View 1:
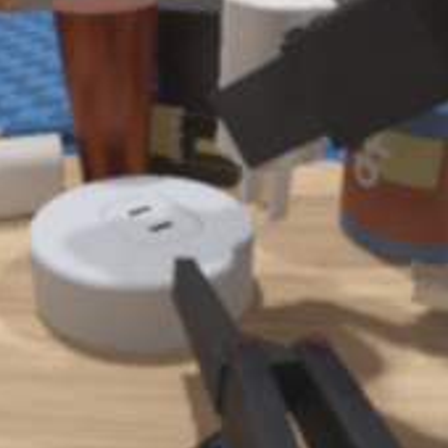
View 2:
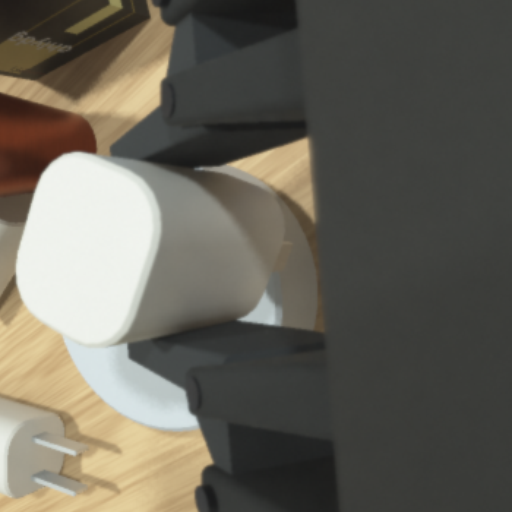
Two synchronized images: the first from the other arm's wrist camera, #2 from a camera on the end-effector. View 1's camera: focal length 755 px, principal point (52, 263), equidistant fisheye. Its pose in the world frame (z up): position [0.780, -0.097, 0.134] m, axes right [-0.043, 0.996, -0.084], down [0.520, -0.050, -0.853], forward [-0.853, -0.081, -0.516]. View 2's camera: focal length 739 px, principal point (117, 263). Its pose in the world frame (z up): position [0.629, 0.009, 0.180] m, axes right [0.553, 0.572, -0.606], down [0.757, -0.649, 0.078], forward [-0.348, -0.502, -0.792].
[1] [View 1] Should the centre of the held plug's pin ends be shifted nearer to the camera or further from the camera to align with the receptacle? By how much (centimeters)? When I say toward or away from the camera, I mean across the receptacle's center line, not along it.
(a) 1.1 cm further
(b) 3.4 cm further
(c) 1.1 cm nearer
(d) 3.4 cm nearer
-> a

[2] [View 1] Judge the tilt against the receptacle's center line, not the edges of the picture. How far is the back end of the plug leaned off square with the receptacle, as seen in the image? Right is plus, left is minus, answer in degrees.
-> 3°

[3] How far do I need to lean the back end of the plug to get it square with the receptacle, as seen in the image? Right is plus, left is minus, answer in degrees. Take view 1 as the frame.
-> -3°

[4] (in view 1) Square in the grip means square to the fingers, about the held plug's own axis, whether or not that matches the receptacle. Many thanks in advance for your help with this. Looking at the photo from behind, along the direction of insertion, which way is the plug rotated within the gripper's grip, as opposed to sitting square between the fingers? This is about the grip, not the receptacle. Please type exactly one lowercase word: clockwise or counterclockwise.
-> clockwise

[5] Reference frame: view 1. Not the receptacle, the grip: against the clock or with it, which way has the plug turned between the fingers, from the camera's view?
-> with

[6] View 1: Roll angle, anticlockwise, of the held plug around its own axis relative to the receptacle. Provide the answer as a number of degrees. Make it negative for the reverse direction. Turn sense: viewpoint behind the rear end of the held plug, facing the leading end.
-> -1

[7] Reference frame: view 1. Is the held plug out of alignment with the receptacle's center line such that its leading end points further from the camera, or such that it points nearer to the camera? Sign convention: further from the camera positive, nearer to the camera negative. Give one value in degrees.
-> -1

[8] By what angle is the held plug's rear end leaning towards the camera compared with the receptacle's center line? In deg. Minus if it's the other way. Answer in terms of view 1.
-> -1

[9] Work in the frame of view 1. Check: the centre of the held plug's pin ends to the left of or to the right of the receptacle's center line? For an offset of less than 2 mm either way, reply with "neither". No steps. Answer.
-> Right

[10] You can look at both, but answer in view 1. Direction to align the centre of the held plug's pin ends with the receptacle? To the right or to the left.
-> Left
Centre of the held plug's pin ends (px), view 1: (264, 212)
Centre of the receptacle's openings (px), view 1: (150, 218)
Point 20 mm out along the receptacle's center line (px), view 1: (148, 160)
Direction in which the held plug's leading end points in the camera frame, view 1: [0.03, 0.86, 0.50]
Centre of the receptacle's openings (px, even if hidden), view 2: (153, 280)
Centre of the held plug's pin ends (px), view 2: (260, 245)
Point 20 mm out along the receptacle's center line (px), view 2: (105, 288)
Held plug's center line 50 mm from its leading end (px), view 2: (130, 248)
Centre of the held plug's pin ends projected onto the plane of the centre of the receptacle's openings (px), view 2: (278, 242)
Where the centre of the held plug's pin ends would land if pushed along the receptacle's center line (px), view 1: (262, 238)

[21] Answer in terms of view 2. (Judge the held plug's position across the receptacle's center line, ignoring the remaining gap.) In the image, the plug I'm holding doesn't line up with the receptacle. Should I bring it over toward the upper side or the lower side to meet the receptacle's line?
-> lower

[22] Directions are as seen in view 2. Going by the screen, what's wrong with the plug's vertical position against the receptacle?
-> It's high
